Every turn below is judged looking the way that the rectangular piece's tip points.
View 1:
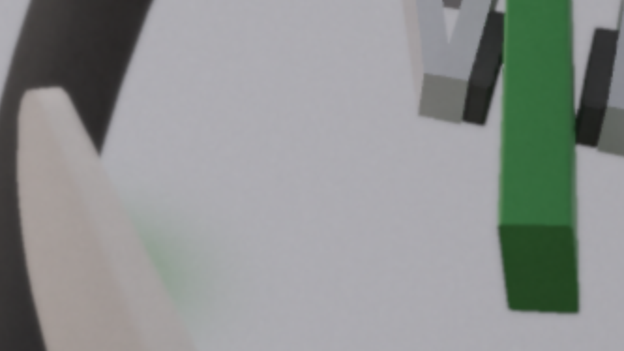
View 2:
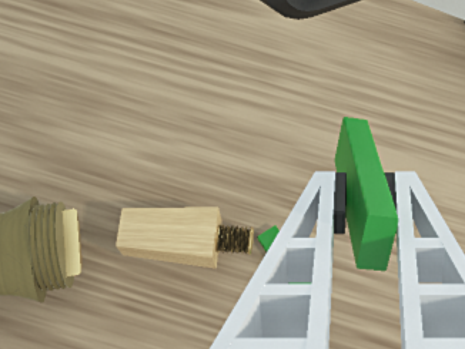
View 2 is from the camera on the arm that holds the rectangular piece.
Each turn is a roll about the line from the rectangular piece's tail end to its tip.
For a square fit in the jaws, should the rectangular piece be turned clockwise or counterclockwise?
counterclockwise

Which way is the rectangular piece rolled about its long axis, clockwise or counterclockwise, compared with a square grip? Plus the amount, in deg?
clockwise, 11°
